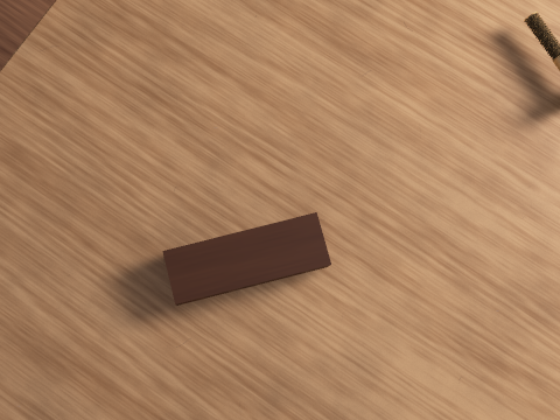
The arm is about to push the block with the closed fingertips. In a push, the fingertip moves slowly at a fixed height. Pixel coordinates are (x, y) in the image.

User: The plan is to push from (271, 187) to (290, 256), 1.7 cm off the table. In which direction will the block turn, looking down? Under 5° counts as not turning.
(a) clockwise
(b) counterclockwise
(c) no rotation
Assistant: a
